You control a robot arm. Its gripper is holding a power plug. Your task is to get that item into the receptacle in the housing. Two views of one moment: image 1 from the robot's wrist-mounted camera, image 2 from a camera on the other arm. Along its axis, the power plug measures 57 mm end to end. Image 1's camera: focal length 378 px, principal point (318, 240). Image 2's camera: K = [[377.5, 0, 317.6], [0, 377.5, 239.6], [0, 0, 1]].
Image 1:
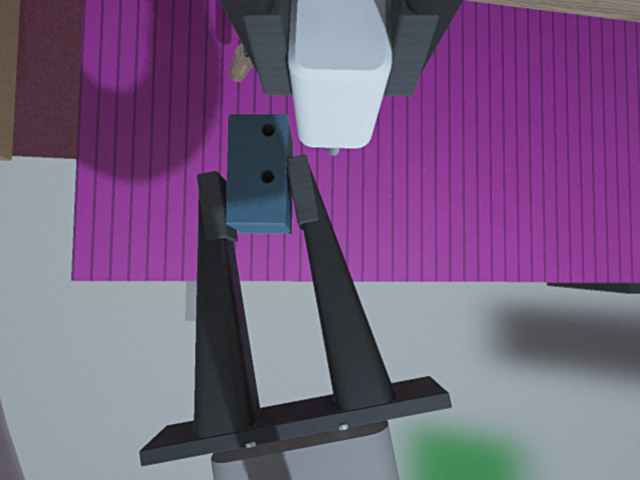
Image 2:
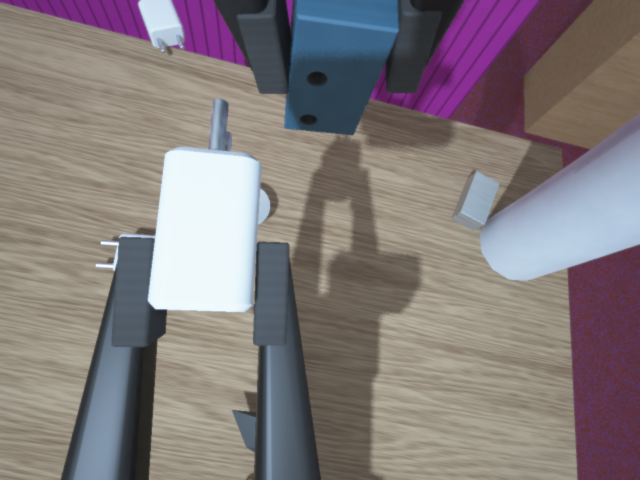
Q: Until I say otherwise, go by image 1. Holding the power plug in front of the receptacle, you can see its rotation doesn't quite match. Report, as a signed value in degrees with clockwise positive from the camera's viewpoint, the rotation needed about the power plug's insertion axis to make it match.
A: -2 degrees
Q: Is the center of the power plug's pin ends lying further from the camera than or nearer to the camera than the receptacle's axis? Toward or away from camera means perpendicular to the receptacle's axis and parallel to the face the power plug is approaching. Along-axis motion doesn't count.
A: further
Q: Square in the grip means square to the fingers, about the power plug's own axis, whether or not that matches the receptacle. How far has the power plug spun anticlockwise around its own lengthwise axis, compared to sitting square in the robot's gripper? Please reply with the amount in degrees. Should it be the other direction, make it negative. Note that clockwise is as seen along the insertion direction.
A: 0
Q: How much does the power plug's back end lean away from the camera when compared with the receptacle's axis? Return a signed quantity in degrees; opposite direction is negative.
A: 5
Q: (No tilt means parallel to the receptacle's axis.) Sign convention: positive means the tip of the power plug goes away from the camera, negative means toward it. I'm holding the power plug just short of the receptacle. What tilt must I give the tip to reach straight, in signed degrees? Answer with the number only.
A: 5
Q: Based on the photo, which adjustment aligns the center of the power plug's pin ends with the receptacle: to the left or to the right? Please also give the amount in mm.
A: 27.0 mm left
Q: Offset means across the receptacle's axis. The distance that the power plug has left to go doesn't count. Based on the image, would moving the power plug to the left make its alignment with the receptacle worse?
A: No
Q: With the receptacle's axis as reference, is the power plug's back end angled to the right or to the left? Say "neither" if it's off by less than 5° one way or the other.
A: neither
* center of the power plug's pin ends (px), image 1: (333, 127)
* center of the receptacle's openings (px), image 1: (267, 153)
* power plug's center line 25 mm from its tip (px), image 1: (336, 91)
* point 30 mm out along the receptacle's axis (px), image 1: (254, 122)
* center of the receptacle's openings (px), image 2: (312, 101)
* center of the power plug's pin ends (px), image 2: (223, 118)
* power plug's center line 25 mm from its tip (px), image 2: (216, 198)
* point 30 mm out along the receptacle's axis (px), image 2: (309, 197)
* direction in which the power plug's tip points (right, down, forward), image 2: [0.03, -0.98, 0.19]
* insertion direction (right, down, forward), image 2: [0.02, -0.96, 0.27]
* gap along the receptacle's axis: 2.8 mm
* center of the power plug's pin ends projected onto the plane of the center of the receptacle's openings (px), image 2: (224, 110)
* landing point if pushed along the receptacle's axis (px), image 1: (333, 130)
